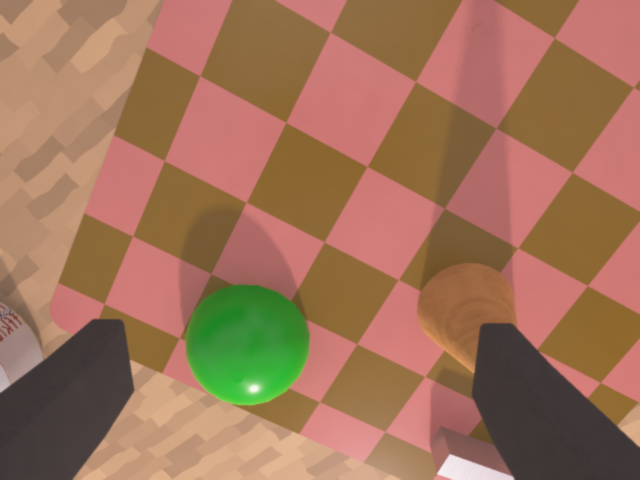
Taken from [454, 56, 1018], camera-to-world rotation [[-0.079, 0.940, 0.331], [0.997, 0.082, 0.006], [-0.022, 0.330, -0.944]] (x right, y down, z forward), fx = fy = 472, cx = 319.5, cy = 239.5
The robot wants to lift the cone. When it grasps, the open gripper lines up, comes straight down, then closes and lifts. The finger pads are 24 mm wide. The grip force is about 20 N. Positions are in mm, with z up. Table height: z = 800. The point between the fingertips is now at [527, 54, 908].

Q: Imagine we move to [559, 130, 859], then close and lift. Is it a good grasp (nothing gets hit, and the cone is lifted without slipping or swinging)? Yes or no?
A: Yes

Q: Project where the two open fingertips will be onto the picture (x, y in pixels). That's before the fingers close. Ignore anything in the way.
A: [375, 371] and [616, 374]

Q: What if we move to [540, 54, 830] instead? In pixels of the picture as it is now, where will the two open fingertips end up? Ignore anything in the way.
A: [202, 282] and [418, 283]

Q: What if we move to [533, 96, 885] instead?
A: [286, 343] and [579, 346]
